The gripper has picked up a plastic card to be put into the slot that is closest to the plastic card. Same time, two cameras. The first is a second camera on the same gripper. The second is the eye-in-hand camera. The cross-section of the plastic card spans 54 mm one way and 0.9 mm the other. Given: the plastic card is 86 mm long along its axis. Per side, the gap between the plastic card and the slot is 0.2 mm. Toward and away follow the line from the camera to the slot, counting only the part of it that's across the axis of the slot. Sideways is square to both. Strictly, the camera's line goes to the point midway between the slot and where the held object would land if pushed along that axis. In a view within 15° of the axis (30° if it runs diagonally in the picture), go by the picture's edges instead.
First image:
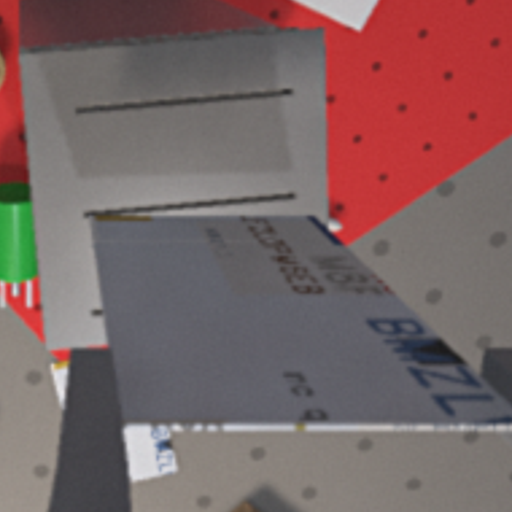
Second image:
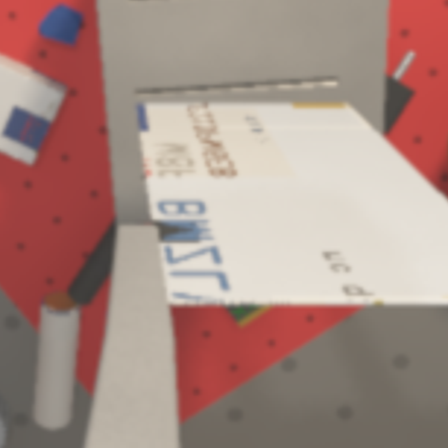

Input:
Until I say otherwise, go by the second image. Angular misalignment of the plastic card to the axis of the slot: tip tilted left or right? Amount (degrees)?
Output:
Left, 3°
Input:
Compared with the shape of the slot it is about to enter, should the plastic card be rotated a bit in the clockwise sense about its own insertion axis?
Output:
No
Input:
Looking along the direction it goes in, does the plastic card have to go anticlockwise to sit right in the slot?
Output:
Yes
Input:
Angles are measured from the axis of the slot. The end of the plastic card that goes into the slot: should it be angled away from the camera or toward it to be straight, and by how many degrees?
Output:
Toward the camera, 3°
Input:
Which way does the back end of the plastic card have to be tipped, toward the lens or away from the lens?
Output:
Away from the lens
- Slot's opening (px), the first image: [190, 204]
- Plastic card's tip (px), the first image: [202, 217]
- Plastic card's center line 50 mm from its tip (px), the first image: [255, 308]
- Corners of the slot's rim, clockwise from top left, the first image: [89, 211], [291, 193], [291, 198], [89, 215]
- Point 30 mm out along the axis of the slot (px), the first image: [219, 236]
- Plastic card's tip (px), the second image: [241, 104]
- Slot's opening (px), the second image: [234, 86]
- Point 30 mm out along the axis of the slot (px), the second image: [252, 134]
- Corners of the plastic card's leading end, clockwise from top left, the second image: [141, 103], [341, 103], [341, 106], [141, 106]
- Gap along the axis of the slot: 13 mm
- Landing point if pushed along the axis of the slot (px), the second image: [234, 86]
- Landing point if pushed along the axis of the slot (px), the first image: [191, 204]
